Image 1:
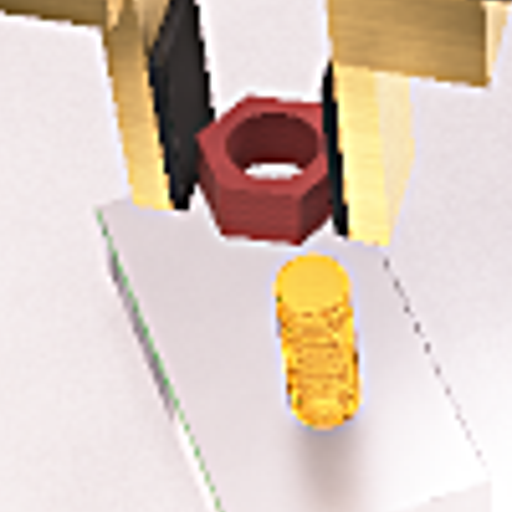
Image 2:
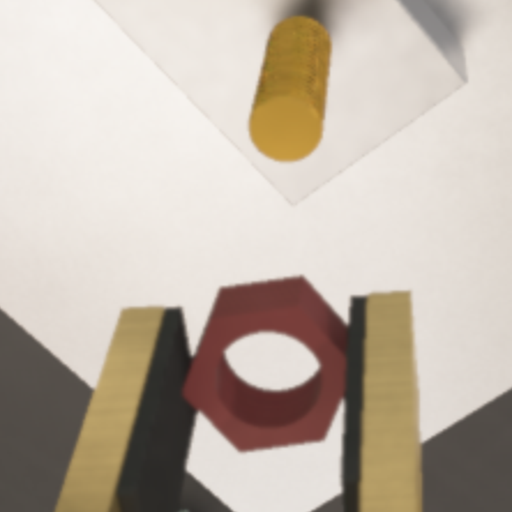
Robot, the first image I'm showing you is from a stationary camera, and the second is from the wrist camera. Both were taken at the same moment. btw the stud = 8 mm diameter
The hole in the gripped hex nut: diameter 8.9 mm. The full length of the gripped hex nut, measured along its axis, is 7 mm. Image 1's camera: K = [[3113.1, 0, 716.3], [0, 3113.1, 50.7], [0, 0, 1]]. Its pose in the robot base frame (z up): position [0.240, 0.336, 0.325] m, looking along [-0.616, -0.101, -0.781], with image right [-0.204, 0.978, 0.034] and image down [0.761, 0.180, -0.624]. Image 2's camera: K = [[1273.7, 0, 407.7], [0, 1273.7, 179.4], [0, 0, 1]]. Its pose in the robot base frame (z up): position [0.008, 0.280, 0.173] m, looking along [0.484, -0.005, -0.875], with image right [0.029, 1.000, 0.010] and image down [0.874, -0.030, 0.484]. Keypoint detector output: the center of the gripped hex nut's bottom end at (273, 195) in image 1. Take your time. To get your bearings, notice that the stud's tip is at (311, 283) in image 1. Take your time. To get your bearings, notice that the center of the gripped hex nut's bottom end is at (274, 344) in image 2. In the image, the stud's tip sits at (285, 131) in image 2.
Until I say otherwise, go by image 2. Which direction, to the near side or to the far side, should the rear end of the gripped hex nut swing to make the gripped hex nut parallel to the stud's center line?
Far side

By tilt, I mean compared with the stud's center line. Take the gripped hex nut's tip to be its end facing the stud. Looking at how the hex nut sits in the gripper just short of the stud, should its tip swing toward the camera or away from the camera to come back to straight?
Its tip should swing 10° toward the camera.

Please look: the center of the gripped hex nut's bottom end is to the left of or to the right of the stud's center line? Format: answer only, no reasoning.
Right

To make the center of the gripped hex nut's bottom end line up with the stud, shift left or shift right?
Left

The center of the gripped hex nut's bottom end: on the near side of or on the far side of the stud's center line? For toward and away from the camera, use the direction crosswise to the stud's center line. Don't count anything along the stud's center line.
Far side

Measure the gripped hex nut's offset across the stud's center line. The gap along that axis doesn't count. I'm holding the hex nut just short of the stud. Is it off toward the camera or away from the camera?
It's off away from the camera.
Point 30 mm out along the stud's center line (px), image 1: (290, 107)
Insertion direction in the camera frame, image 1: [-0.03, 0.62, 0.78]
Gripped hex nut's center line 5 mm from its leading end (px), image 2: (270, 371)
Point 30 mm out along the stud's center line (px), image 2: (258, 293)
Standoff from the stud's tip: 26.3 mm
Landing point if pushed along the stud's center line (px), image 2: (294, 197)
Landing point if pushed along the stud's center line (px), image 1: (293, 346)

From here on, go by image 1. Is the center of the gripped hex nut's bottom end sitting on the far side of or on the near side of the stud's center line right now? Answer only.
Near side
